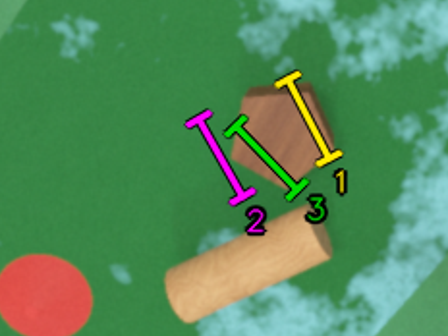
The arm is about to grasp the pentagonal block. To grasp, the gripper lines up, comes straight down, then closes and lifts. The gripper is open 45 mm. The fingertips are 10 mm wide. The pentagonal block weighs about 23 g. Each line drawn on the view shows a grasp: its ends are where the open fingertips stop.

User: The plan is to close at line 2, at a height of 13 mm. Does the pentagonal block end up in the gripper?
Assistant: No
